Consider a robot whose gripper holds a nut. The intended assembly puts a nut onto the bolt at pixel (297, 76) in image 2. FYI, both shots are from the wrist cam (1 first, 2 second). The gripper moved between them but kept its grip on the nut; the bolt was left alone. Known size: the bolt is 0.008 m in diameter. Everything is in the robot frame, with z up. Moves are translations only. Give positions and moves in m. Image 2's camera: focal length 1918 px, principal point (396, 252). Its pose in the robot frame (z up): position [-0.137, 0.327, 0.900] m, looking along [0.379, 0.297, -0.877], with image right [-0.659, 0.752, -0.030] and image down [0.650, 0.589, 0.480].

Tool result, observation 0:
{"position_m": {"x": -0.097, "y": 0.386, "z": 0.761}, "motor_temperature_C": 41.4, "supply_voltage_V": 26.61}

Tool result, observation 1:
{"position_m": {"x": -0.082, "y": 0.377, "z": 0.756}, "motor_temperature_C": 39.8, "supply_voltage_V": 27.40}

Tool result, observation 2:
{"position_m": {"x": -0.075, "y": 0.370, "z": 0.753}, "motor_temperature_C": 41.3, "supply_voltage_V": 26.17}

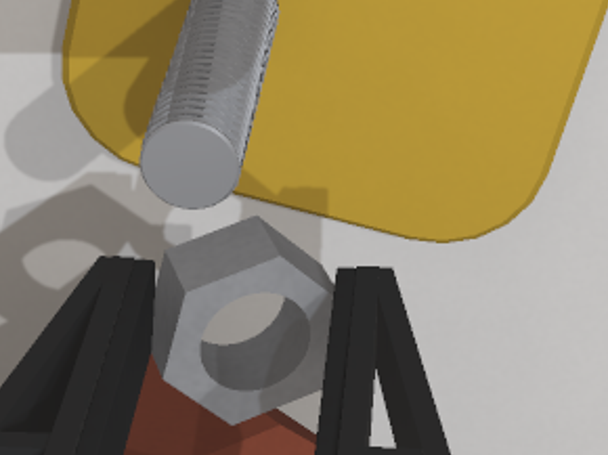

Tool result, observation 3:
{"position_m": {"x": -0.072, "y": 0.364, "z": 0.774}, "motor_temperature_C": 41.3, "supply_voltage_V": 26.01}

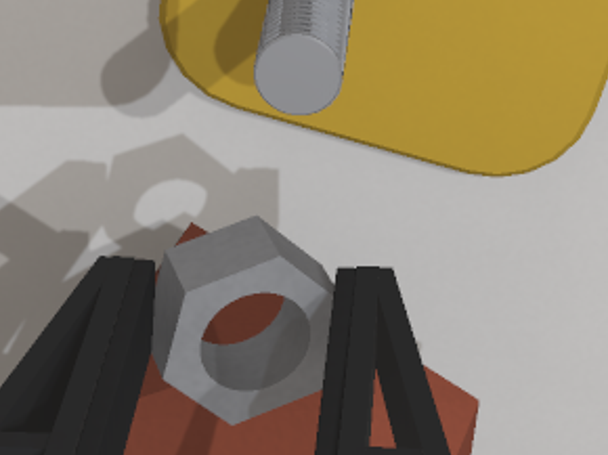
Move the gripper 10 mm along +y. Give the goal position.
{"x": -0.072, "y": 0.374, "z": 0.774}
